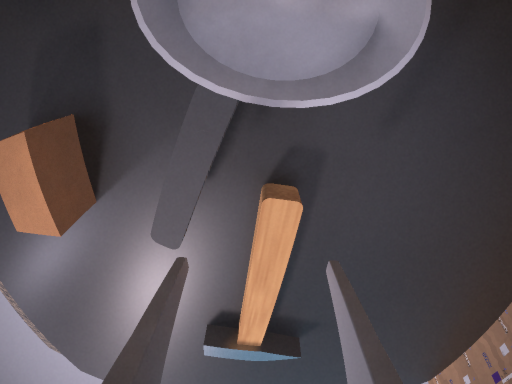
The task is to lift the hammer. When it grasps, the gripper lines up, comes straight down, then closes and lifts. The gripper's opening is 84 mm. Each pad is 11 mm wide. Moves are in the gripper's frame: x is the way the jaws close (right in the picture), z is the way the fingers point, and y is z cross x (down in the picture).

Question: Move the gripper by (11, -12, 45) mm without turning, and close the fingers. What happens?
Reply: It swings in the fingers, since they grip too far from its center of mass.

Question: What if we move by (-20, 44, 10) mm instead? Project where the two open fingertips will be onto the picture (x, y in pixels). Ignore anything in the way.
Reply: (175, 292) and (286, 298)

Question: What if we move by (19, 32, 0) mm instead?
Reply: (223, 297) and (344, 296)

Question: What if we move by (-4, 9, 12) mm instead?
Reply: (188, 259) and (314, 263)

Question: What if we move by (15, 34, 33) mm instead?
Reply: (223, 266) and (328, 267)

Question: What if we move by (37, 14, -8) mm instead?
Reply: (248, 290) and (378, 285)

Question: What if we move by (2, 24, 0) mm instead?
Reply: (196, 288) and (322, 290)

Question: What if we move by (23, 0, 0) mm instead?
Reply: (225, 265) and (361, 263)
